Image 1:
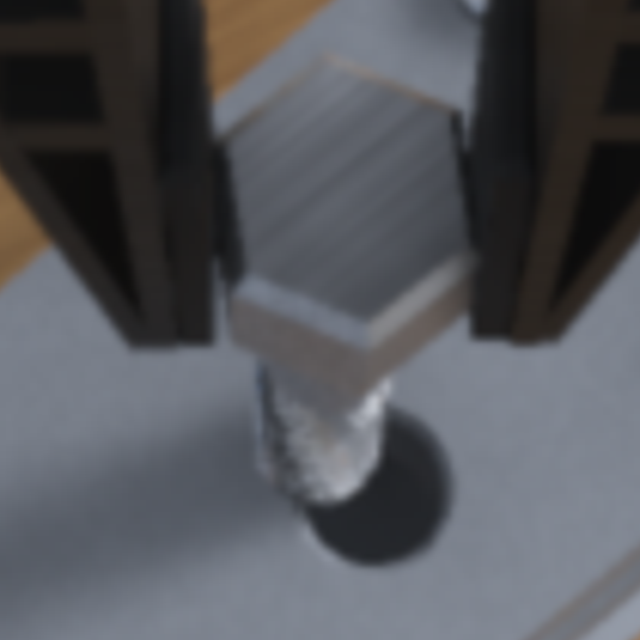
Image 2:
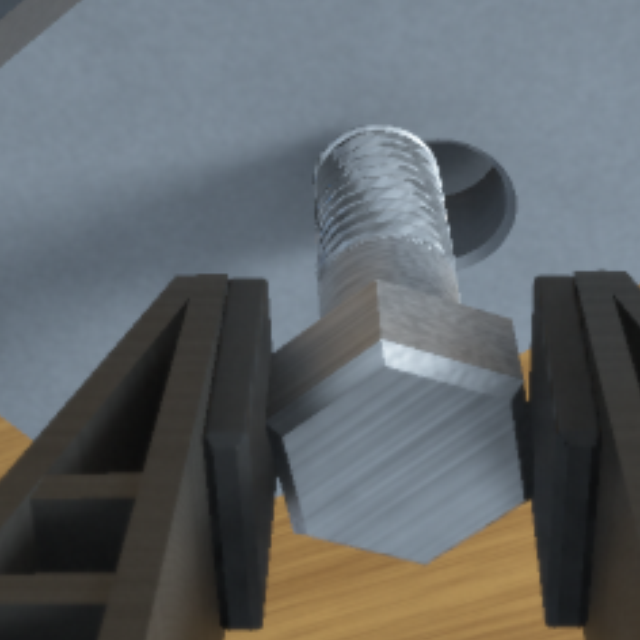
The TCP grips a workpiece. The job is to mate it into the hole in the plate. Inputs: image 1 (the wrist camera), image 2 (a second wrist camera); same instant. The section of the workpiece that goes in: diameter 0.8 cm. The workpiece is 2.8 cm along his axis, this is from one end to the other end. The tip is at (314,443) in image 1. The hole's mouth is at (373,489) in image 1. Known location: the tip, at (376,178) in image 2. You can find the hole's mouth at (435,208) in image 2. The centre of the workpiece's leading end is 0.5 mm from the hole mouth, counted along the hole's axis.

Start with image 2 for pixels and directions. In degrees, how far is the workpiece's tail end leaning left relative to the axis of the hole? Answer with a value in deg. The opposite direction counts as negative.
-3
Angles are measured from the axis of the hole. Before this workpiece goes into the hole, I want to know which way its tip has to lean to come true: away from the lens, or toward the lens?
Toward the lens
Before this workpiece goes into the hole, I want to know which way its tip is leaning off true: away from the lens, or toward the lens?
Away from the lens
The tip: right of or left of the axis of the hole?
Left
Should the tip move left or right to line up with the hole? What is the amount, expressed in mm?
Right, 4 mm
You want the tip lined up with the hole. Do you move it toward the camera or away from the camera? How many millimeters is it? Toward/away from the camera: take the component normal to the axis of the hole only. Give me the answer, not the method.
Away, 3 mm
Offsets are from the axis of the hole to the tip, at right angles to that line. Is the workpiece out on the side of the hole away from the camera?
No
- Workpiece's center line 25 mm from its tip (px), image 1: (343,229)
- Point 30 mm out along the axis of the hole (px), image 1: (392,292)
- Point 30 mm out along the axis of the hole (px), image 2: (447,560)
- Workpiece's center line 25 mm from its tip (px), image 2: (401,427)
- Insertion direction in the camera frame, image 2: [0.00, -0.71, 0.71]
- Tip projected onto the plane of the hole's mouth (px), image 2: (376,173)
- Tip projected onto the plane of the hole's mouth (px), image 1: (314,446)
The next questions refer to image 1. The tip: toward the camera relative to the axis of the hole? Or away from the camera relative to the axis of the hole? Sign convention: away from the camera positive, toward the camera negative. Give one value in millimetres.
2
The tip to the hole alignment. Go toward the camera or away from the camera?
Toward
